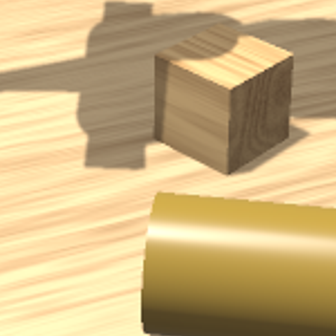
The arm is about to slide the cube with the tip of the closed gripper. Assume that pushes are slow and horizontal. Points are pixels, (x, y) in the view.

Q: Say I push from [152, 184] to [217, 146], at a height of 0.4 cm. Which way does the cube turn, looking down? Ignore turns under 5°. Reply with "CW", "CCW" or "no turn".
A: CCW
